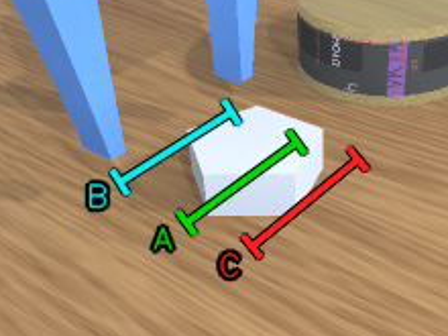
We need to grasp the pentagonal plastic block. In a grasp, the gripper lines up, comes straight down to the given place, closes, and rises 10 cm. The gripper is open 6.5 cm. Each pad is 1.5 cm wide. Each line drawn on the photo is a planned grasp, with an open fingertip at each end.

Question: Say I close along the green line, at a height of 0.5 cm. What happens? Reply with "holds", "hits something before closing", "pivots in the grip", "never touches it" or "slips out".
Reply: holds
